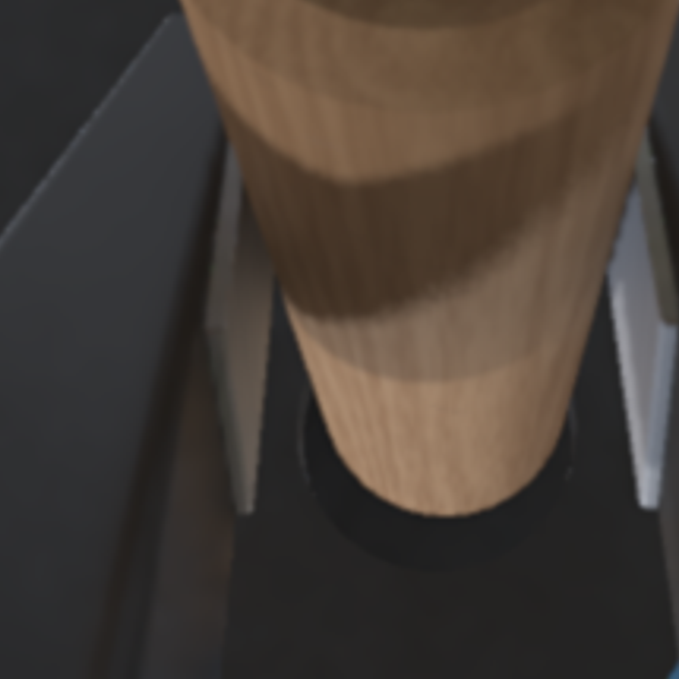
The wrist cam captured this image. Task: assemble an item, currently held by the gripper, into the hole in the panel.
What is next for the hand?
It's lined up and straight, so slide it straight in.
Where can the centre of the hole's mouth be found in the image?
(436, 423)
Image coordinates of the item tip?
(444, 392)
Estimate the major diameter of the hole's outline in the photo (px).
285 px
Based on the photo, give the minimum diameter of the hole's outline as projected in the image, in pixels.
277 px
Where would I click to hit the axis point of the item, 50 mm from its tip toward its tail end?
(438, 175)
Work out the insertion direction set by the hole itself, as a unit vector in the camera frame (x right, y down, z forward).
[0.03, 0.48, 0.87]
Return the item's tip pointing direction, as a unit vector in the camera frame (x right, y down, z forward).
[0.03, 0.48, 0.87]
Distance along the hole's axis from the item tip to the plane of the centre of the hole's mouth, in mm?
Can't tell exactly from nearly end-on: probably 0 to 10 mm. A side view would help.
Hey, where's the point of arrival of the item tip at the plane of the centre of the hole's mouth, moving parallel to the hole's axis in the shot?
(445, 410)
